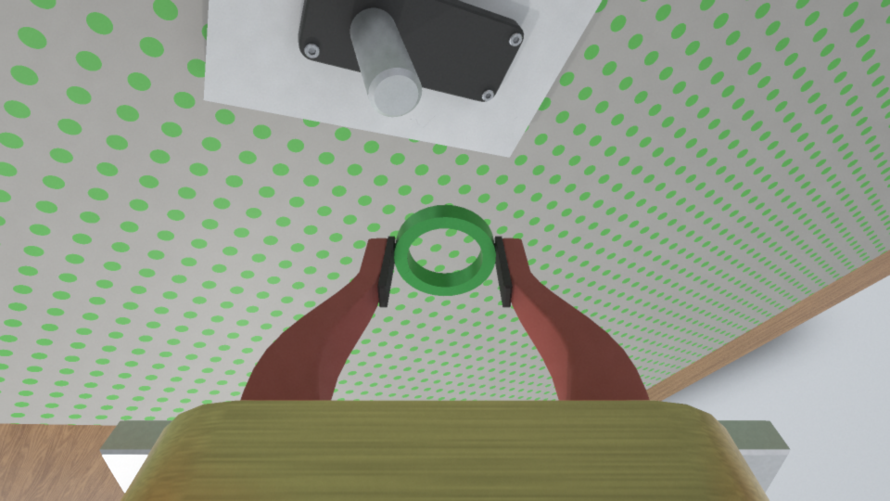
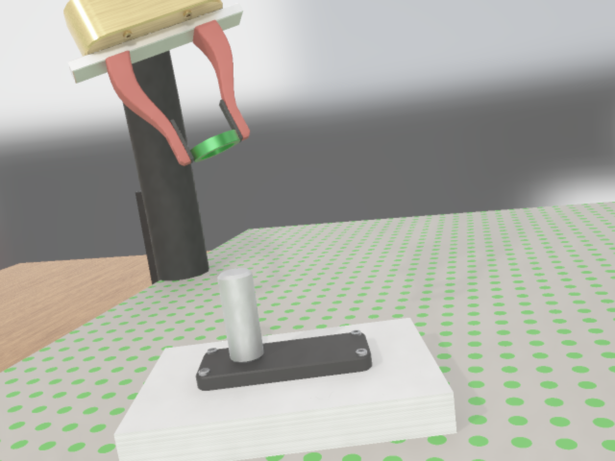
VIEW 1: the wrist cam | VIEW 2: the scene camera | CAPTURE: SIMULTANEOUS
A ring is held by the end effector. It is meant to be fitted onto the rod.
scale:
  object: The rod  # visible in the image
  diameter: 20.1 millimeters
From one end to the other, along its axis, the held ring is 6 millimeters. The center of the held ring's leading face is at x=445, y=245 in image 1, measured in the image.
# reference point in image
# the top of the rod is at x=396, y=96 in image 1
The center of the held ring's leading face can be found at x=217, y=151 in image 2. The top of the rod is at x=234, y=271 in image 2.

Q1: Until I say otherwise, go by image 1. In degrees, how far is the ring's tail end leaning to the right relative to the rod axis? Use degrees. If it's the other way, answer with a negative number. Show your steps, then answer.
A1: Leading end at x=445, y=245
10 mm back along its center line: x=445, y=268
If it were straight, that would be at x=454, y=272
The difference has a component of 7.5 px to the left
At about 3.73 px/mm, that's 7.5 / 3.73 = 2.0 mm
Its tail end leans asin(2.0 / 10) = 12° that way, so its leading end points to the right
Answer: -12
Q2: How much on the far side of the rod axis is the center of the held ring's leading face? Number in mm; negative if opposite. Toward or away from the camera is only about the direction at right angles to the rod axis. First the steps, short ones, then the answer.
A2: Image 1: leading end at x=445, y=245, rod at x=396, y=96
Image 2: leading end at x=217, y=151, rod at x=234, y=271
Let g be the gap along the axis, d the offset away from image 1's camera, and s the offset to the right in image 1
s ≈ -1.3 mm
In image 1 it looks 42.0 mm out along the axis: 0.55 g + 0.84 d + 0.01 s = 42.0
In image 2 it looks 66.3 mm out along the axis: 0.97 g - 0.21 d + 0.11 s = 66.3
Solving: g = 69.5 mm, d = 4.5 mm
Answer: 4.5
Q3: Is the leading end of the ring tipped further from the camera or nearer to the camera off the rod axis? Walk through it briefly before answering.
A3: Leading end at x=445, y=245
10 mm back along its center line: x=445, y=268
If it were straight, that would be at x=454, y=272
The difference has a component of 5.7 px nearer to the camera
At about 2.16 px/mm, that's 5.7 / 2.16 = 2.6 mm
Its tail end leans asin(2.6 / 10) = 15° that way, so its leading end points further from the camera
Answer: further
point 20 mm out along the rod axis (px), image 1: x=407, y=128
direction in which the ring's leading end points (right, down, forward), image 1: [0.00, -0.62, 0.79]
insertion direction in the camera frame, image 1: [-0.26, -0.74, 0.62]
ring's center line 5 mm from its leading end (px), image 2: x=213, y=142
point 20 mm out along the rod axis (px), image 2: x=229, y=238
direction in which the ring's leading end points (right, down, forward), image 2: [0.43, 0.90, 0.08]
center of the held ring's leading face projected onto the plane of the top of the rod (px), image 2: x=236, y=273
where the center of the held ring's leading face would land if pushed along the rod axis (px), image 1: x=397, y=108
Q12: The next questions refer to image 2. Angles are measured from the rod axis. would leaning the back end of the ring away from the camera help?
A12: no
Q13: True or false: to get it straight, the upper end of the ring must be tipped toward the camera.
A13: True
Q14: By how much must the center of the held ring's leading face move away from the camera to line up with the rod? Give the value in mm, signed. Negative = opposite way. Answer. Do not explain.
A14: 5.0
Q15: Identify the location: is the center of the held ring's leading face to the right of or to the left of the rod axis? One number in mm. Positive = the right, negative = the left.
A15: 1.1
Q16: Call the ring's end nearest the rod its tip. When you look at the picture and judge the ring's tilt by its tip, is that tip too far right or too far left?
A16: The tip is too far right.
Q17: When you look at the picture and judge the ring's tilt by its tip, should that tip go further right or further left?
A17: The tip should go further left.
